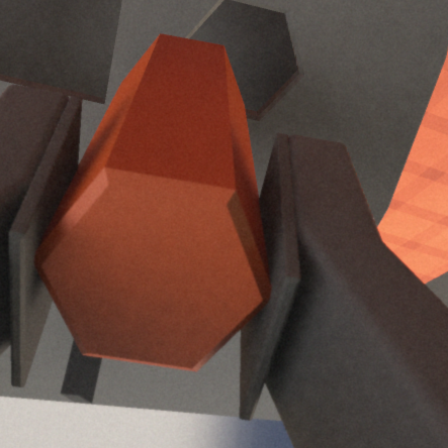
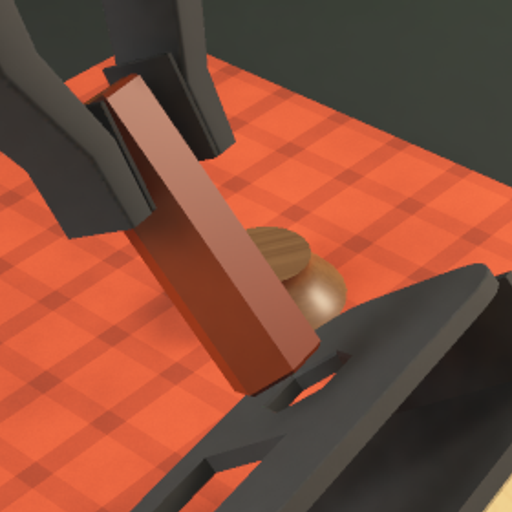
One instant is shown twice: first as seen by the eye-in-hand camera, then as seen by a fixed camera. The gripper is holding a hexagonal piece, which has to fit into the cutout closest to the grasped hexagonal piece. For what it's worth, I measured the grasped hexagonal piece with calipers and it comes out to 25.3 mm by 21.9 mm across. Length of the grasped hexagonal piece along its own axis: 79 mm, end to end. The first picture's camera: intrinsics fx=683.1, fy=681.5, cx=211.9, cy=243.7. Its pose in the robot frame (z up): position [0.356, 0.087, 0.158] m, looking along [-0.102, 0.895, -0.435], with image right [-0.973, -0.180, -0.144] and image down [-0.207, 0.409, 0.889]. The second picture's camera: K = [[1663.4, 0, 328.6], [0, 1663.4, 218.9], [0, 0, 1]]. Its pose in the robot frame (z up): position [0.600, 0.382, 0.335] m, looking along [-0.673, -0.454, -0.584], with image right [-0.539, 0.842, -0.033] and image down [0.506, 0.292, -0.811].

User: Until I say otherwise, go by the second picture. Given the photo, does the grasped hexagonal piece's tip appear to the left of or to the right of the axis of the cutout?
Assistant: left

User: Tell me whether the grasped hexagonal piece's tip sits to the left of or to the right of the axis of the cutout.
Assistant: left

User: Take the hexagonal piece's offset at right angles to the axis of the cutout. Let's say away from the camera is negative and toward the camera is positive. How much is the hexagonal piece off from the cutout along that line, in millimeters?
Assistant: +12.6 mm

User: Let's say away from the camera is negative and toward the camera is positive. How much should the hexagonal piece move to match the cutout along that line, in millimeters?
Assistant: -12.6 mm

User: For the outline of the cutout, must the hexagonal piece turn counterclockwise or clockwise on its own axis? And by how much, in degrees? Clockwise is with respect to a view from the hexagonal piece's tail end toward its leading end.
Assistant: 3° clockwise
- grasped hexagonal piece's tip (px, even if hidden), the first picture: (183, 92)
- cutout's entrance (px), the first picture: (242, 60)
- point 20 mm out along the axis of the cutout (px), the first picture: (246, 81)
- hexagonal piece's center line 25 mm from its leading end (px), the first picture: (177, 127)
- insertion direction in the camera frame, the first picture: [0.00, -0.44, 0.90]
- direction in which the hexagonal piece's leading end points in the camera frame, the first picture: [0.00, -0.44, 0.90]
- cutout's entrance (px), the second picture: (306, 381)
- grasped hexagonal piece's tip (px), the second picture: (280, 370)
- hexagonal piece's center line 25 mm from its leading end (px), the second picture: (222, 286)
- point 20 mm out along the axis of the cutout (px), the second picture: (262, 316)
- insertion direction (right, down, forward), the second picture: [0.55, 0.82, 0.18]
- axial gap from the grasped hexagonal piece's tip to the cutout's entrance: 9.2 mm
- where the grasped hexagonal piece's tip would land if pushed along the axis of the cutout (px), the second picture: (301, 400)
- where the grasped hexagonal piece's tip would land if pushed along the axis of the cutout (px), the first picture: (185, 82)
